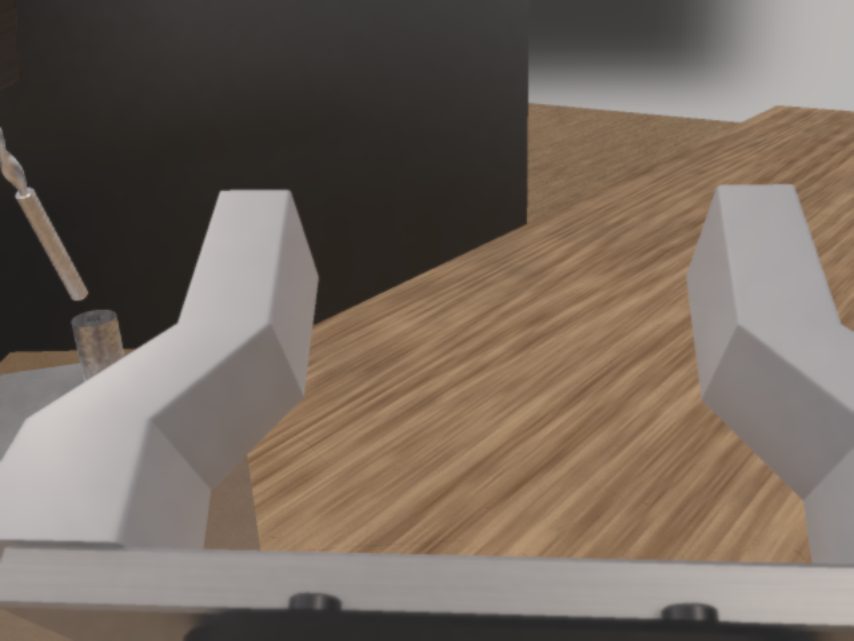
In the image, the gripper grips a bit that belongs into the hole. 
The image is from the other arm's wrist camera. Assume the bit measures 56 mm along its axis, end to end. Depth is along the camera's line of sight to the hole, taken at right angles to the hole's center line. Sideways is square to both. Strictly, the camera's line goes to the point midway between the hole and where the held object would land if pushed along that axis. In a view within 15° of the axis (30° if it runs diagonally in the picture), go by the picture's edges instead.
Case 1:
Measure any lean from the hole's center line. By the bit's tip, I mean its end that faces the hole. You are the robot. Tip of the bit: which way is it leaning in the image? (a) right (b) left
a
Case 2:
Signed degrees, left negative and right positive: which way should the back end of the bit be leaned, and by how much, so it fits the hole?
+12.9°
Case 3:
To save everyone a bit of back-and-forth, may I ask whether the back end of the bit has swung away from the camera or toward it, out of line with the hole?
Toward
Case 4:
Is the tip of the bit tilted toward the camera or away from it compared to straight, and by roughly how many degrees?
Away from the camera, 16.6°
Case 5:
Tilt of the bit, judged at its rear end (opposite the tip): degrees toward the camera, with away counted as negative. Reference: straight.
16.6°
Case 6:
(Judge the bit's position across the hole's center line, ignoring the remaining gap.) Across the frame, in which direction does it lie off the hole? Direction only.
left
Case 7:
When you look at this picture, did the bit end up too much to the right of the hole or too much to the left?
left
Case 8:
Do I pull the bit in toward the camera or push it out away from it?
Push it out away from the camera, 4.2 mm.
